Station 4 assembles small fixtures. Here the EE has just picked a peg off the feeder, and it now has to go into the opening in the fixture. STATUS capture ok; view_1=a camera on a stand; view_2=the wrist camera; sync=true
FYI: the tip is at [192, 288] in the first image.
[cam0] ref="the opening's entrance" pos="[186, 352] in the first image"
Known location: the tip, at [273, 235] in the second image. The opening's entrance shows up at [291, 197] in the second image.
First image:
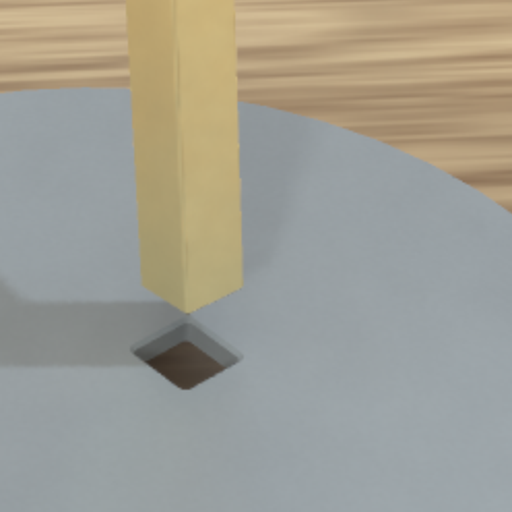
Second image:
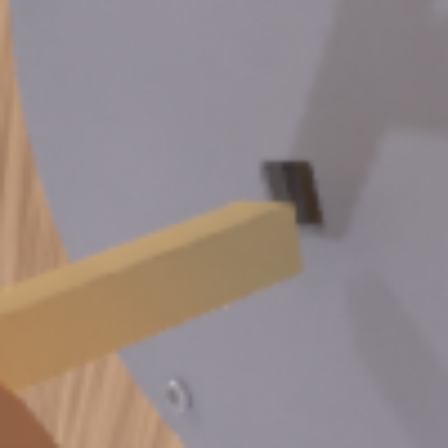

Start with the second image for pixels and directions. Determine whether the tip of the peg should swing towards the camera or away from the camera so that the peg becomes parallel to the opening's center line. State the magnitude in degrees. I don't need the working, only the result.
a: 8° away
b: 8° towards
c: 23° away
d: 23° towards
b
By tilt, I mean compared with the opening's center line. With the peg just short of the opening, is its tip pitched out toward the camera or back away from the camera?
Back away from the camera
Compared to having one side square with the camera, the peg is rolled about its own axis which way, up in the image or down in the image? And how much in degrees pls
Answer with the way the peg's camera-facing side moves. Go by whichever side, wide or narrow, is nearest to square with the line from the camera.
down, 20°
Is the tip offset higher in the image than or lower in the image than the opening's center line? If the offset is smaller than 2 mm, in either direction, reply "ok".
lower
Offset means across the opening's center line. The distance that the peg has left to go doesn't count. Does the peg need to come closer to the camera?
No.
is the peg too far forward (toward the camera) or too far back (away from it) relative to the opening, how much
too far forward, 2.1 mm
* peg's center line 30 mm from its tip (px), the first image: [182, 55]
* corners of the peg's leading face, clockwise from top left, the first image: [144, 287], [196, 262], [240, 288], [187, 314]
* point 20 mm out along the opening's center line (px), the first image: [199, 214]
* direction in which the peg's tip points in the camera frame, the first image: [0.09, 0.81, 0.57]
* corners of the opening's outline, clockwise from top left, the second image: [260, 161], [308, 162], [323, 234], [274, 230]
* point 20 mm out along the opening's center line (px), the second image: [162, 240]
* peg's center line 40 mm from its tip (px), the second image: [23, 334]
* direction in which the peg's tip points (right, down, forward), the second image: [0.80, -0.22, 0.55]
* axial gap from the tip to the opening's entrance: 6.2 mm
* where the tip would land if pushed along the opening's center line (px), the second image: [312, 222]
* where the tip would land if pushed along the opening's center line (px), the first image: [188, 329]
